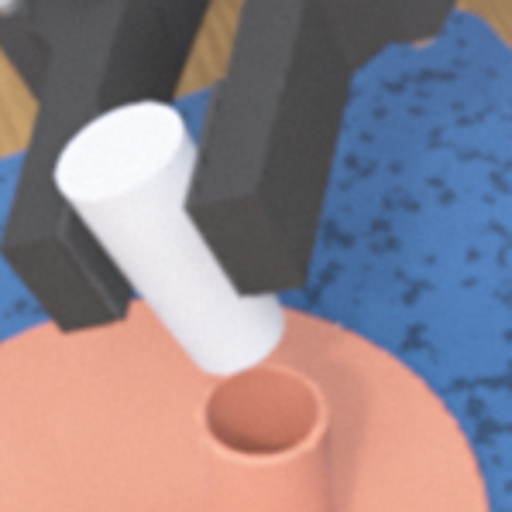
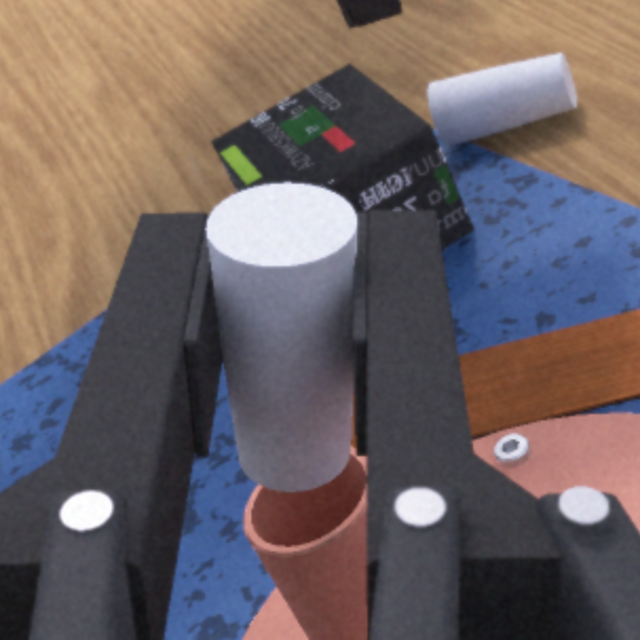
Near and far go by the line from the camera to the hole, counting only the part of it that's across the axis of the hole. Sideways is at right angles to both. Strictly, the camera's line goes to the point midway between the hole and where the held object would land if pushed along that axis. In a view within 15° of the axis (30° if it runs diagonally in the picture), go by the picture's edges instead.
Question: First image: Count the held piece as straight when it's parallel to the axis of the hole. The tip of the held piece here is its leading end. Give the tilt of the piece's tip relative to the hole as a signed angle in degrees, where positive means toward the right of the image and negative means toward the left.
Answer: +20.0°

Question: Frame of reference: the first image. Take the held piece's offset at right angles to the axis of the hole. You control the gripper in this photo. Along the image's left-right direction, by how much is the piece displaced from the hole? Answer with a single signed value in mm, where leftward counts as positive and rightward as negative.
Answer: +2.3 mm

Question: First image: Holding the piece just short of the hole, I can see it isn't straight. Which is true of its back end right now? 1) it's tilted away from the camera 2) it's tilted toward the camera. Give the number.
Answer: 1

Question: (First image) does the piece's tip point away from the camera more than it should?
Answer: no

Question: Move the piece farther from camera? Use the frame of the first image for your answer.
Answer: No

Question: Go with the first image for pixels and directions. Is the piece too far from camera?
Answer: Yes
